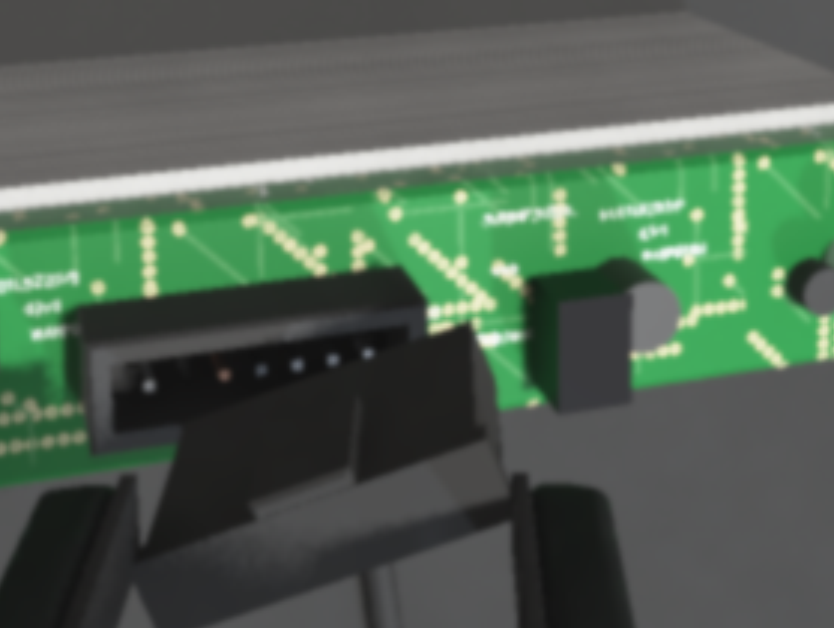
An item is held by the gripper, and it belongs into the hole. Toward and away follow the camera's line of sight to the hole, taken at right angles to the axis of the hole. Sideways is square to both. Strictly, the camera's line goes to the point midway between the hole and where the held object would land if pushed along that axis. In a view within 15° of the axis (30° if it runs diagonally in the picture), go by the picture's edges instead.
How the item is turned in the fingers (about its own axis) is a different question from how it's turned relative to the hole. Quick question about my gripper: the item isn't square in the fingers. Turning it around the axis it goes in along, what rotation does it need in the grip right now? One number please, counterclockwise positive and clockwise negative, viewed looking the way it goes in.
-21°
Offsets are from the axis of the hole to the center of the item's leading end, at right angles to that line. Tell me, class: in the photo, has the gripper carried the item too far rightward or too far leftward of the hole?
It has carried it too far rightward.
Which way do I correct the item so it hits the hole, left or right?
left
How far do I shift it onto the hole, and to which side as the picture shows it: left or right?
4.5 mm to the left
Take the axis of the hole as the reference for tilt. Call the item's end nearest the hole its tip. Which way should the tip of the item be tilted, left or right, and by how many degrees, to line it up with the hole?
Left, 17 degrees
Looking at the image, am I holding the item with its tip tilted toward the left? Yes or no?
No
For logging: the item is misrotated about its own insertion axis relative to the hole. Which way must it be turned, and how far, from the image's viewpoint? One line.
clockwise 21 degrees
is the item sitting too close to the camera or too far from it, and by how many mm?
too far from the camera, 2.1 mm
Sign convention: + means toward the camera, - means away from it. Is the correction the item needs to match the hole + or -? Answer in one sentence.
The correction is +.
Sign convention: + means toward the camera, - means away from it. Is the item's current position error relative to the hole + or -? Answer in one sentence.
The error is -.
